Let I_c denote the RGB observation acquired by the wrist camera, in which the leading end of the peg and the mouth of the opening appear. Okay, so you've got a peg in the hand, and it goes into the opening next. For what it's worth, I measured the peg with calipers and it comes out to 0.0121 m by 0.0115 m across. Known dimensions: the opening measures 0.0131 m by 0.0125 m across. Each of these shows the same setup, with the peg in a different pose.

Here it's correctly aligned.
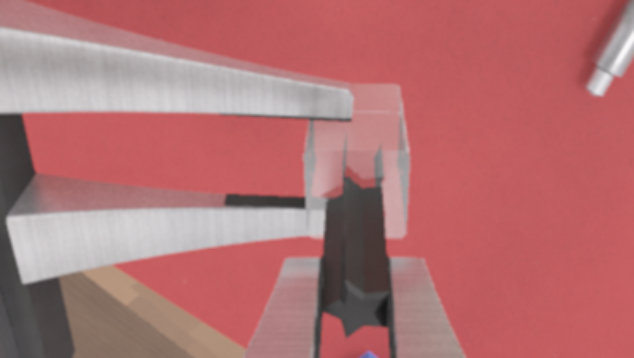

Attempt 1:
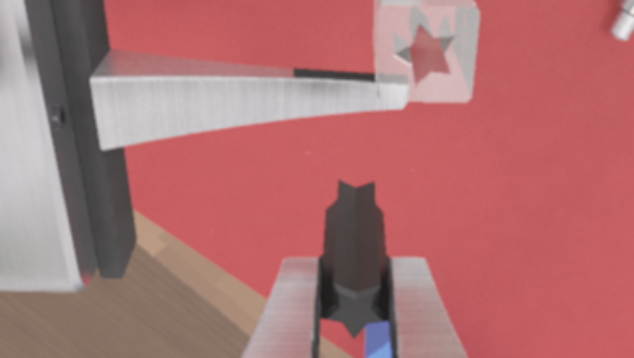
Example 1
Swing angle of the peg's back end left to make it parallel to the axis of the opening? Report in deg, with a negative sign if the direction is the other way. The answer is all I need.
0
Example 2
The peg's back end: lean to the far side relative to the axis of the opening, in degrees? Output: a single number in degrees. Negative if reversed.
0
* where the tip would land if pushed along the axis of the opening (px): x=355, y=148
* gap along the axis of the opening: 25 mm

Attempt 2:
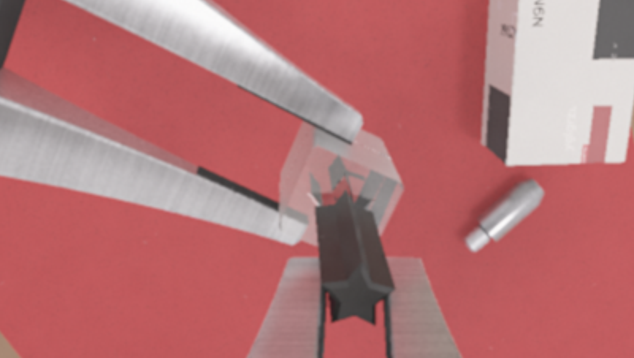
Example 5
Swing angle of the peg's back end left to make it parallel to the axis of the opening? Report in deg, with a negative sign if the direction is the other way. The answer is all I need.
0
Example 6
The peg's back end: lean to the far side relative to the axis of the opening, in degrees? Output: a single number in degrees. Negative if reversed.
0
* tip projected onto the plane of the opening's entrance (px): x=340, y=207
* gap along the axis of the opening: 6 mm

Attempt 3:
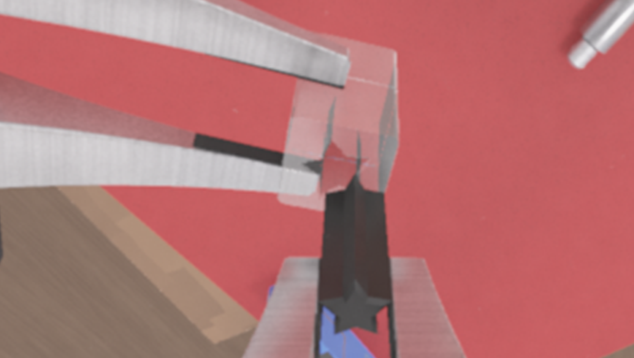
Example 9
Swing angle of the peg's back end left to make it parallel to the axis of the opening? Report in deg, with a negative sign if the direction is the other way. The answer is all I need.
1
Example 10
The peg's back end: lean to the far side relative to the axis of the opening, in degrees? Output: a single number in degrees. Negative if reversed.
-7
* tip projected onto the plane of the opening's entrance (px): x=355, y=197
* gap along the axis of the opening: 1 mm

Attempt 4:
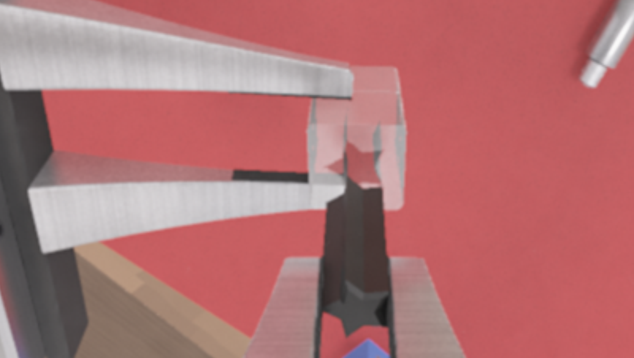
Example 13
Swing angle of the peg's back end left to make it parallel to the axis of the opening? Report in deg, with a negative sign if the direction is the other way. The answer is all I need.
0
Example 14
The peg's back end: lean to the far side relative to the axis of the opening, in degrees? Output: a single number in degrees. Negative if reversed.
0
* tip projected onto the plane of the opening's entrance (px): x=357, y=169
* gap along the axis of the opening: 15 mm

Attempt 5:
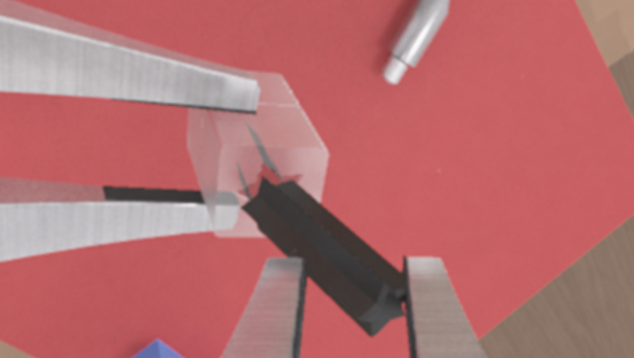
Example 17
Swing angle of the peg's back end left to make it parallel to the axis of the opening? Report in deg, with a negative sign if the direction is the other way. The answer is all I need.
17
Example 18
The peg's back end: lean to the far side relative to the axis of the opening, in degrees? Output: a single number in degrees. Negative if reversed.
10
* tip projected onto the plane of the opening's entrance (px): x=262, y=191
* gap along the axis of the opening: 3 mm

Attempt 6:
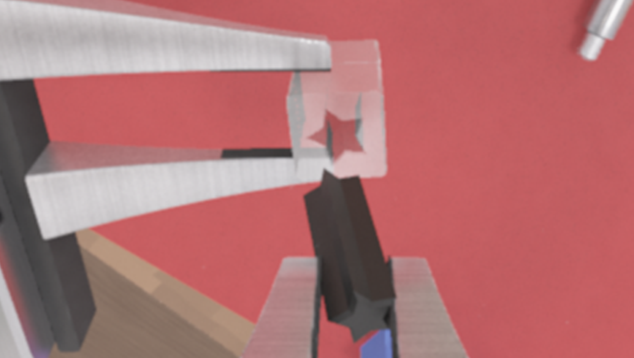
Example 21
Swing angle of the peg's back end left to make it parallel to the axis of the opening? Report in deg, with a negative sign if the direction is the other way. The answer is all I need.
10
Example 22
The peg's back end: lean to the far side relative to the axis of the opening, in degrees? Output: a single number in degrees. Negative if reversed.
6
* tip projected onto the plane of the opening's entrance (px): x=335, y=143
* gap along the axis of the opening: 23 mm

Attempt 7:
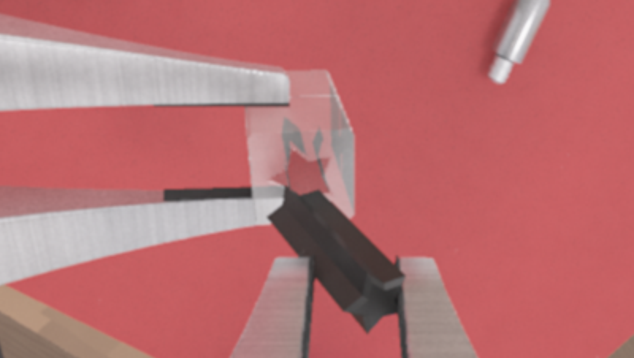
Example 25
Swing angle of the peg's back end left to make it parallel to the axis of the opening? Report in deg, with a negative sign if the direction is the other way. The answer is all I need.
16
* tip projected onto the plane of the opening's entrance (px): x=291, y=194
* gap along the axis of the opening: 7 mm
